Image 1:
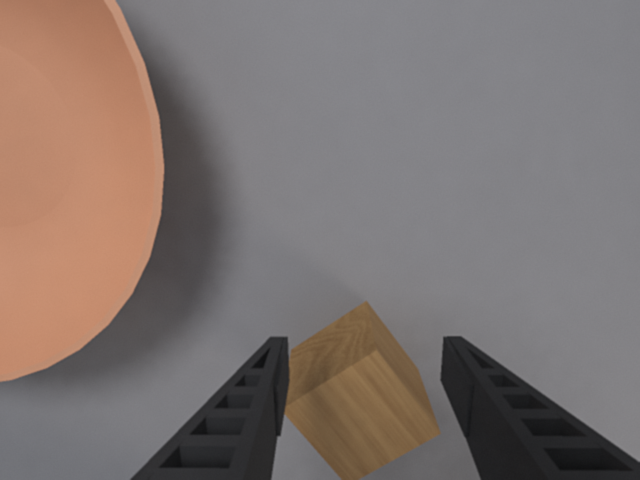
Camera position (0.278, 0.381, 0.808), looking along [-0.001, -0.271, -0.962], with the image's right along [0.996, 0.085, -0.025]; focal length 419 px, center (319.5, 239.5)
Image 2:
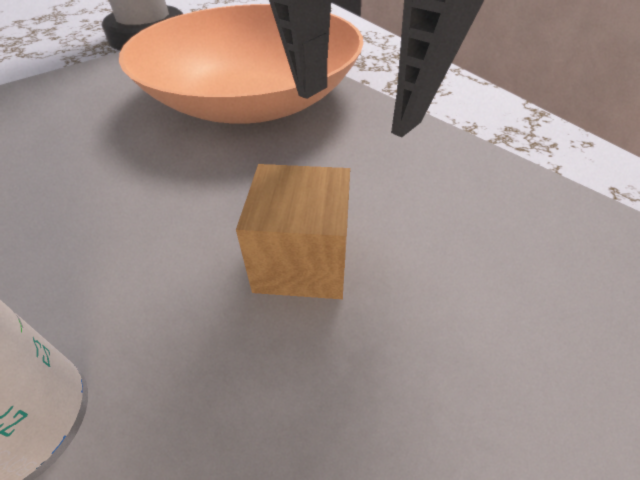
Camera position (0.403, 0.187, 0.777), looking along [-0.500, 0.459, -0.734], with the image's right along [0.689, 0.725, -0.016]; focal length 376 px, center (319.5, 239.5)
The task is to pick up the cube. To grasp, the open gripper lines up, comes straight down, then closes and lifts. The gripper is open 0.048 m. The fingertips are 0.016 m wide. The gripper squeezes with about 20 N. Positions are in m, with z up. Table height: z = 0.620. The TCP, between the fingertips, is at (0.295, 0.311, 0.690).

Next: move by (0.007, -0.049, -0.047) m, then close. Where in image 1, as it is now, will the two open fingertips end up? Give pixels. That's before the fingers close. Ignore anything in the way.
(307, 398) and (413, 398)

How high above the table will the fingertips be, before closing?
0.024 m

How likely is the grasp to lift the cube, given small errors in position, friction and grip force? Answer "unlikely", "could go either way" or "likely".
unlikely

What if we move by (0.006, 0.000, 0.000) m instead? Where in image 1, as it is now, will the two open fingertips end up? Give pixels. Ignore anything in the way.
(306, 360) and (459, 359)

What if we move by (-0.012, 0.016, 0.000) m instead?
(254, 309) and (411, 308)
